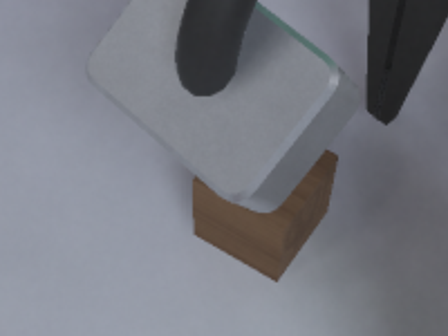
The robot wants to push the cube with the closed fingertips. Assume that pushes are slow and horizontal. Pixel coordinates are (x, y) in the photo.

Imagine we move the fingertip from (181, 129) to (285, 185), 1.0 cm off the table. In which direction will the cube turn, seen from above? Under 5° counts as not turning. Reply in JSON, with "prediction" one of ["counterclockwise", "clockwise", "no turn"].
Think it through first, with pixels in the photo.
In the photo, it goes mostly right.
The center of mass is at (263, 196). Projected to the push's height, it's at (262, 206).
The push's line passes above the center of mass.
Pushing right, above the center of mass, turns it clockwise.
Answer: {"prediction": "clockwise"}
